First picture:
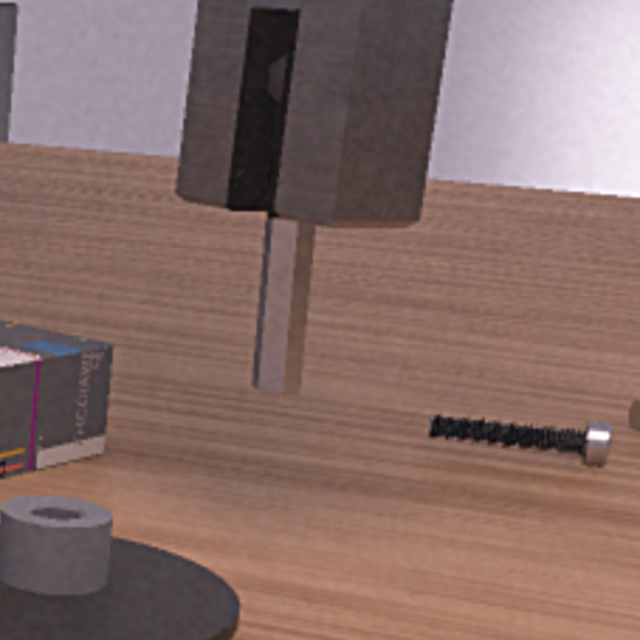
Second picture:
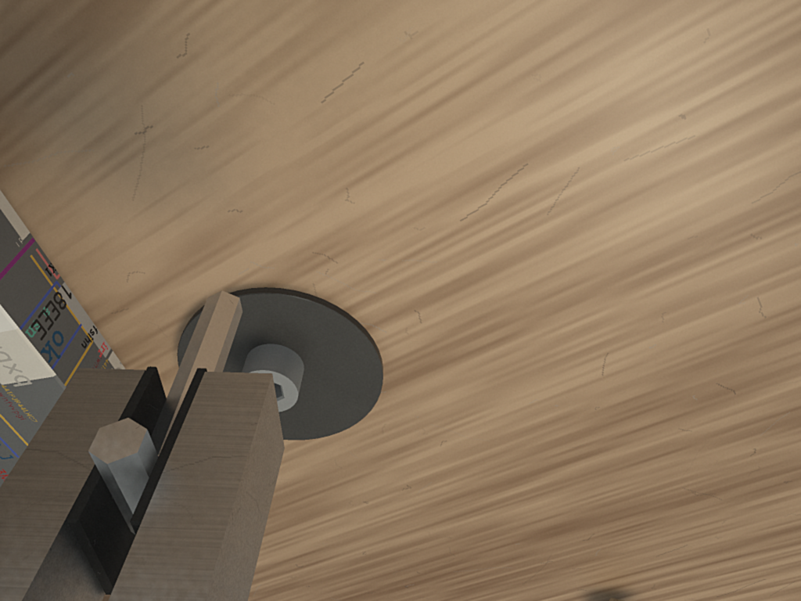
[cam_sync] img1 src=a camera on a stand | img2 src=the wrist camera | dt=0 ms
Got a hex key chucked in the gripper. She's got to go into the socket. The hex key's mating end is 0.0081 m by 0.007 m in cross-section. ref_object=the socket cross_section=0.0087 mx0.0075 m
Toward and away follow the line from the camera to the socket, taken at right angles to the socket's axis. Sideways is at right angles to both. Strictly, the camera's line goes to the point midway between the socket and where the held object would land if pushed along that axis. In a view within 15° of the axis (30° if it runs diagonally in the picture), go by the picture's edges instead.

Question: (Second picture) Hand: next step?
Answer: Move the hex key 0.0164 m to the right and 0.0414 m further from the camera. Then guide it straight in.
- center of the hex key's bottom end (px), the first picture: (275, 390)
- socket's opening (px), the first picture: (56, 511)
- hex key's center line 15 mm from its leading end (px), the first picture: (283, 301)
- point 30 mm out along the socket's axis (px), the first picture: (72, 319)
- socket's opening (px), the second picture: (267, 391)
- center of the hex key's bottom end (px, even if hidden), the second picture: (225, 303)
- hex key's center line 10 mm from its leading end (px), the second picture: (214, 334)
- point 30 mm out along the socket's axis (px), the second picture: (243, 481)
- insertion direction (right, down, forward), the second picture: [0.04, -0.62, 0.78]
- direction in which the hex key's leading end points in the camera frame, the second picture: [0.03, -0.65, 0.76]
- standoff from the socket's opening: 0.0154 m
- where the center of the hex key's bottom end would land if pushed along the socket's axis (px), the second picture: (242, 262)
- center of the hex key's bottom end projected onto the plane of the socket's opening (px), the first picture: (265, 480)
